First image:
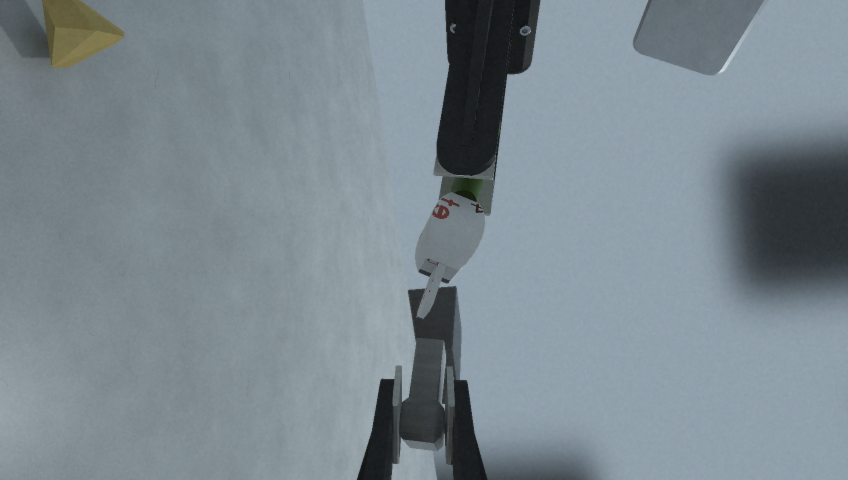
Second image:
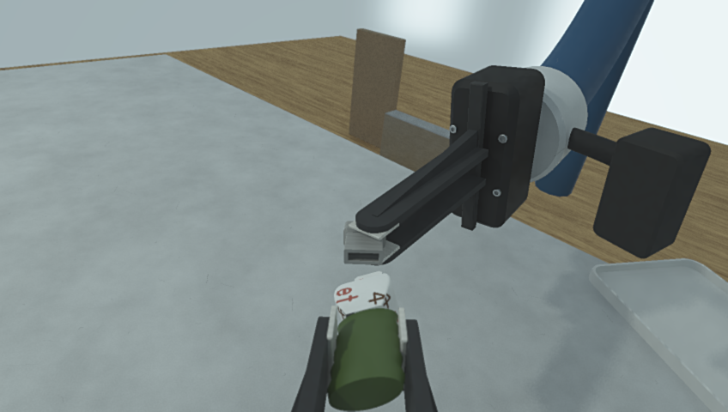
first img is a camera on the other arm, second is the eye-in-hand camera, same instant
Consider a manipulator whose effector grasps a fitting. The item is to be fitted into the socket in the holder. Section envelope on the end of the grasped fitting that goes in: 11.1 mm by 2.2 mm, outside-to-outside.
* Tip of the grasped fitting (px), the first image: (422, 314)
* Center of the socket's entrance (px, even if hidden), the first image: (432, 348)
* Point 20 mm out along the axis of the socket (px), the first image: (439, 280)
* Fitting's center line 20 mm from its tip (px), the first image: (444, 252)
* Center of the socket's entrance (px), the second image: (363, 257)
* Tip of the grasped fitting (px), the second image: (369, 275)
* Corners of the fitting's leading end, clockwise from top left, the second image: (357, 276), (379, 270), (380, 274), (358, 280)
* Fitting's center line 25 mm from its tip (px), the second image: (368, 305)
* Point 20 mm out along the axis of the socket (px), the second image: (361, 286)
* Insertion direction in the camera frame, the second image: [0.03, -0.42, 0.91]
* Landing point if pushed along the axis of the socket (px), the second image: (369, 264)
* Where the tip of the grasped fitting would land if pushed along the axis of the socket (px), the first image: (418, 344)

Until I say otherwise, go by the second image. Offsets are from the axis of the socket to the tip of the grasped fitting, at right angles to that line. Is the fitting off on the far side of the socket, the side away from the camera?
Yes

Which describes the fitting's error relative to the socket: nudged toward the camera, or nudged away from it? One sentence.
It's nudged away from the camera.

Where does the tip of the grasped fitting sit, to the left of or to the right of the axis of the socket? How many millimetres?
2.6 mm right

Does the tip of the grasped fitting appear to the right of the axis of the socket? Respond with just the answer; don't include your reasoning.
Yes

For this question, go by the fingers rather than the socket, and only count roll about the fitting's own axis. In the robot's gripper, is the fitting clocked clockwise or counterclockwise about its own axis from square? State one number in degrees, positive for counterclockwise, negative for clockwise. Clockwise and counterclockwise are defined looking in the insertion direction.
+17.8

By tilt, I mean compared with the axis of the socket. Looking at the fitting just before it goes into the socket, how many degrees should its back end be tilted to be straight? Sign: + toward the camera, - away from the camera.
-11.3°

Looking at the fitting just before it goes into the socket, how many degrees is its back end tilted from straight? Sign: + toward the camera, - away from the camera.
+11.3°

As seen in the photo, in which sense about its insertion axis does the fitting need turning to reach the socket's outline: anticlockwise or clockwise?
clockwise

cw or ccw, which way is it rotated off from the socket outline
ccw

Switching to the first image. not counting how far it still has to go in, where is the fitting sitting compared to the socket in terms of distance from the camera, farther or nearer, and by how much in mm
nearer, 2.2 mm

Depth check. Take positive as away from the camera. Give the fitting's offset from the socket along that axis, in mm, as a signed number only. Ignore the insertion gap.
-2.2
